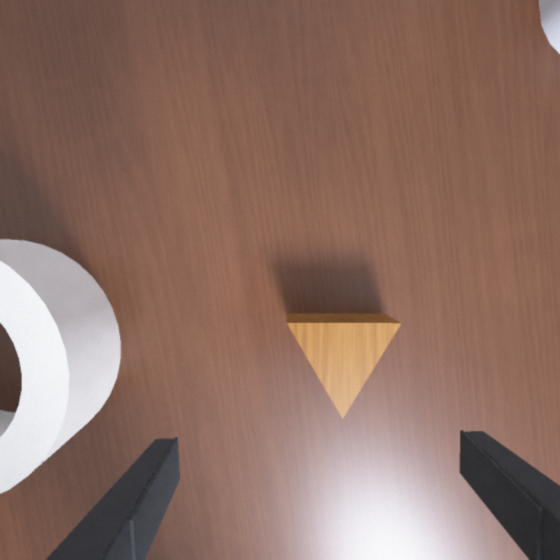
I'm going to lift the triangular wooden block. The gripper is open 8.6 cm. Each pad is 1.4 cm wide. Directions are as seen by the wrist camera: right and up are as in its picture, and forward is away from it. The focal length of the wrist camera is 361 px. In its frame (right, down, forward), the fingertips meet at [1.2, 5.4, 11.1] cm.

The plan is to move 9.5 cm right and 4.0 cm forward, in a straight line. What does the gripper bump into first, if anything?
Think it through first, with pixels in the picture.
Path of the gripper's tip: [319, 454] to [535, 407]
Height above the table: 8.6 cm to 4.6 cm
Nothing is in the way.
Answer: Nothing

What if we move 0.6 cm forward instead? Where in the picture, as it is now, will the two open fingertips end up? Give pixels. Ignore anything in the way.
[184, 448] and [449, 442]

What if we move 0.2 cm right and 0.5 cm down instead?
[186, 475] and [467, 469]
